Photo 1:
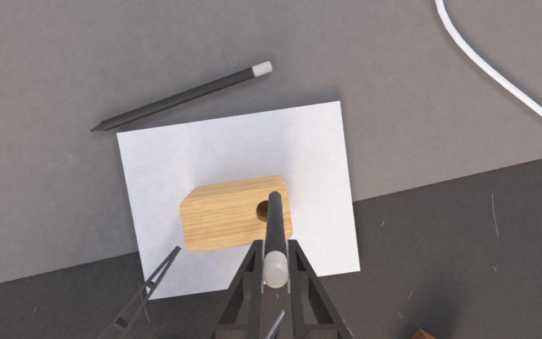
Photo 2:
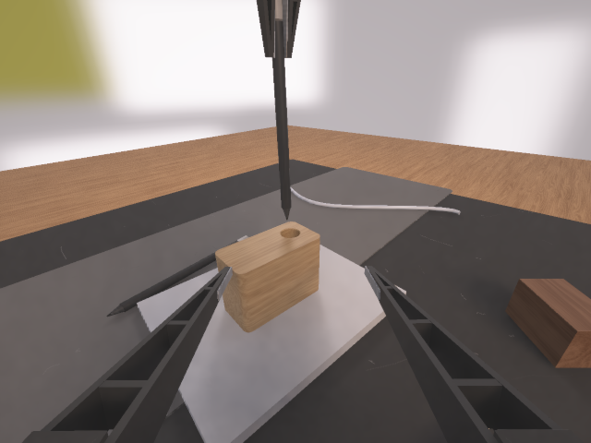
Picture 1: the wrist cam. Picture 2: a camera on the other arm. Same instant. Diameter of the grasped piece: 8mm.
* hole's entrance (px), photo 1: [267, 211]
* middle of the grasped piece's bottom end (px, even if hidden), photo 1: [274, 194]
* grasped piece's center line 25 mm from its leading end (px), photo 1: [275, 201]
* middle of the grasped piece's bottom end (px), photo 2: [287, 220]
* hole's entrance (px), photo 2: [290, 232]
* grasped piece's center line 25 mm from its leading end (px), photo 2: [285, 191]
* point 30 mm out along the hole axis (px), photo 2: [289, 196]
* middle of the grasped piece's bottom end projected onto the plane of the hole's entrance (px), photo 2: [287, 225]
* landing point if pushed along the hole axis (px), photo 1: [274, 192]

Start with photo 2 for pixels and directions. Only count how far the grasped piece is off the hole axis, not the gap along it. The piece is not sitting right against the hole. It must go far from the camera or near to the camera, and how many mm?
Near to the camera, by 13.3 mm.

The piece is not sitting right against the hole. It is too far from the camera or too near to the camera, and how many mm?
Too far from the camera, by 13.3 mm.

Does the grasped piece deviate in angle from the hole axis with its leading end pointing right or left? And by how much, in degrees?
right, 1.1°

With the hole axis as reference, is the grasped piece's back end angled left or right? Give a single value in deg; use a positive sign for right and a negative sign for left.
-1.1
